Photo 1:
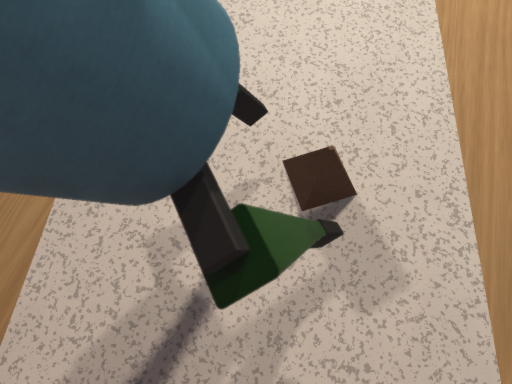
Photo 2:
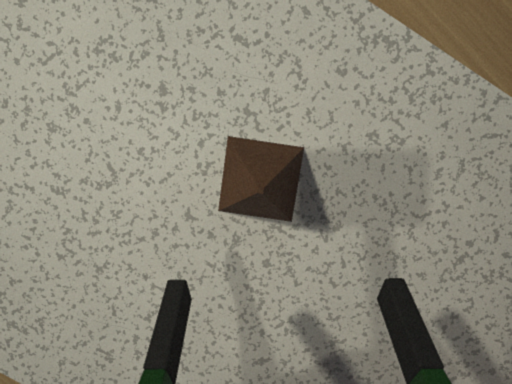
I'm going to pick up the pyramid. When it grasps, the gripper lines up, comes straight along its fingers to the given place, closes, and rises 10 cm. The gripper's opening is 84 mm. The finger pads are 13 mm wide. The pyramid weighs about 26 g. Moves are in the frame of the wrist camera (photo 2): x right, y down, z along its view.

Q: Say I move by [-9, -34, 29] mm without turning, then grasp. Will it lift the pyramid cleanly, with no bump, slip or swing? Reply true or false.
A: false

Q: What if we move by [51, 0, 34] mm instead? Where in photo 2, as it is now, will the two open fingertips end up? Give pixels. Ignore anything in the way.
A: [294, 269] and [445, 268]
